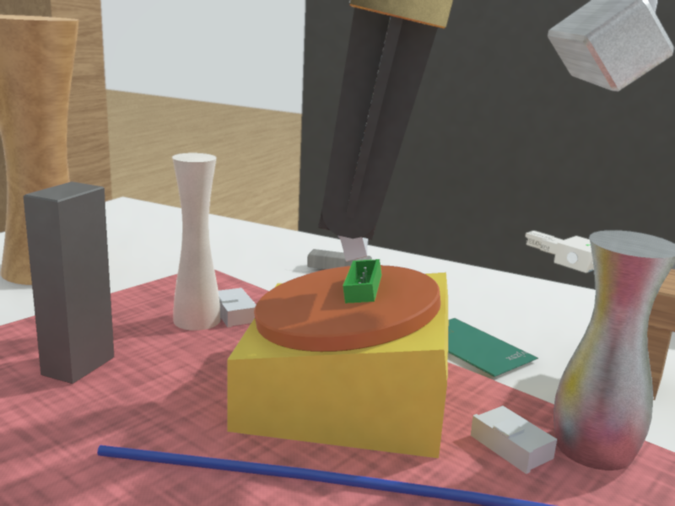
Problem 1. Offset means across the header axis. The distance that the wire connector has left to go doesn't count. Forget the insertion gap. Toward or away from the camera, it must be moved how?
Away from the camera
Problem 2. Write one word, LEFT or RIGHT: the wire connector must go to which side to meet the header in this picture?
RIGHT
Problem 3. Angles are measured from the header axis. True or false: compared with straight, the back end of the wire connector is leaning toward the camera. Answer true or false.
false
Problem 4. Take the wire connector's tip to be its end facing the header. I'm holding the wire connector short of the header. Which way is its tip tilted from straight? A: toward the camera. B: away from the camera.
A
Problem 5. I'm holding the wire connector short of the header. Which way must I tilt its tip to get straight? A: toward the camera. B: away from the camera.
B
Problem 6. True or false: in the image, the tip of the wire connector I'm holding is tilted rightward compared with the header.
True
